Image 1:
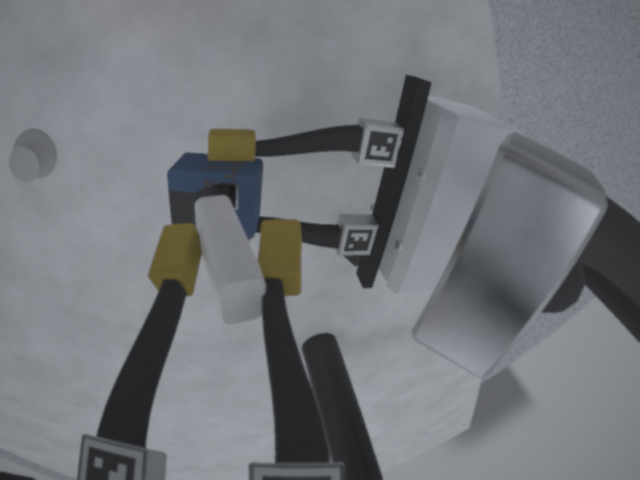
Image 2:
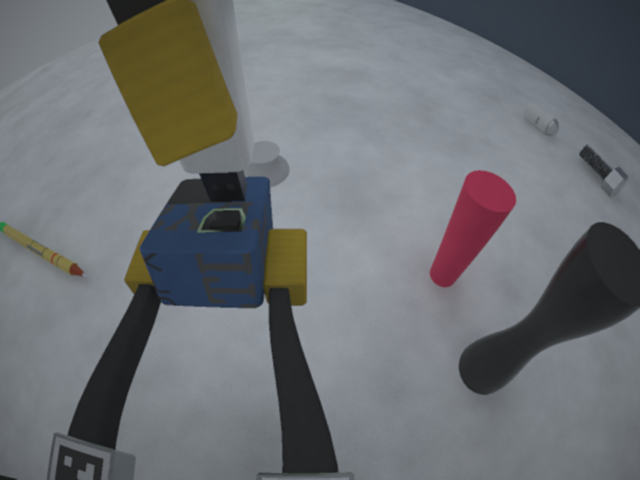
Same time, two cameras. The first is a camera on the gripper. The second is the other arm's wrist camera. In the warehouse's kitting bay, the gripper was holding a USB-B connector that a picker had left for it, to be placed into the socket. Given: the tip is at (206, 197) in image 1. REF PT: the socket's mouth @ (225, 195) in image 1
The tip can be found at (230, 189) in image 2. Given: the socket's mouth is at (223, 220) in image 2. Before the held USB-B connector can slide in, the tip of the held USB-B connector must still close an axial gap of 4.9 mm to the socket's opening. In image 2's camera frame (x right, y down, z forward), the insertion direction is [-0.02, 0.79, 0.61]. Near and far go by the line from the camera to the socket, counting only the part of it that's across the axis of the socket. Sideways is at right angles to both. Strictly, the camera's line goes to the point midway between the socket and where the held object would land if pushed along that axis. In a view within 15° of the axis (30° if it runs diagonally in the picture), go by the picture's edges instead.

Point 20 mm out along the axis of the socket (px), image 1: (210, 226)
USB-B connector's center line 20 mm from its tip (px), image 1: (217, 230)
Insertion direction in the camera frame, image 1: [-0.03, -0.57, 0.82]
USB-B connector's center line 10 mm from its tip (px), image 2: (220, 160)
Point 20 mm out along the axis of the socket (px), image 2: (210, 135)
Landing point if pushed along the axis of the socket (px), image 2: (232, 207)
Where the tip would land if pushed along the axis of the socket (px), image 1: (210, 191)
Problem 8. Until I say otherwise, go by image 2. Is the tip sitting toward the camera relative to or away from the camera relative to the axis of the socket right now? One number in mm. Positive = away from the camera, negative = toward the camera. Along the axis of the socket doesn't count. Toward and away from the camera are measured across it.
5
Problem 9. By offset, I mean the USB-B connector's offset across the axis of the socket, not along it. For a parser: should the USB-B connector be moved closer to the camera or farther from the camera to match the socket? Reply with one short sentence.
It should be moved closer to the camera.
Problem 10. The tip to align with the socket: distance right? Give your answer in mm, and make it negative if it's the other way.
-3
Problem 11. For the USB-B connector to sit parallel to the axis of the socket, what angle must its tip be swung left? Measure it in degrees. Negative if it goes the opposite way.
7
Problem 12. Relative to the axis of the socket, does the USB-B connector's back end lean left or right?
Left
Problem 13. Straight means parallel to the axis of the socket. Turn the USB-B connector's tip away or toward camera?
toward
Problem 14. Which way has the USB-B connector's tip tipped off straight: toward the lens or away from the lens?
Away from the lens, by 23°.
